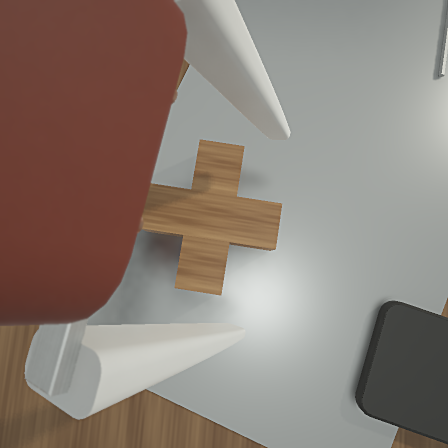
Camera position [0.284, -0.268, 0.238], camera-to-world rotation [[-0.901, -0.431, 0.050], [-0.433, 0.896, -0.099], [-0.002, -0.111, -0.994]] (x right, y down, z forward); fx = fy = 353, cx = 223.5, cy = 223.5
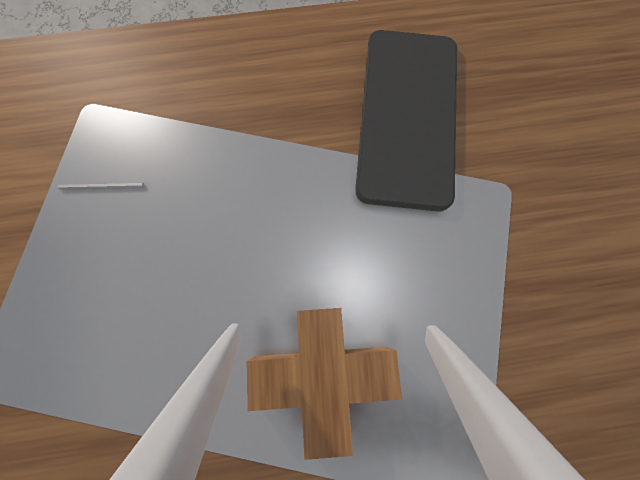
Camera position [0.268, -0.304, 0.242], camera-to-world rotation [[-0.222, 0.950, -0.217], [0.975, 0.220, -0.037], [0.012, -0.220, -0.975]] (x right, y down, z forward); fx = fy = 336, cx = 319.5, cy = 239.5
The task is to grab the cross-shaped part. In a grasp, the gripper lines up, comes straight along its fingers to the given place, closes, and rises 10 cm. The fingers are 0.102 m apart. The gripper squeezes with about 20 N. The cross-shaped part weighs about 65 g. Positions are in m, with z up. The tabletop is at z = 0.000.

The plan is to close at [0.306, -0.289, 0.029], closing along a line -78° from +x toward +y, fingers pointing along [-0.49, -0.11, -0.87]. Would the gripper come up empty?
Yes
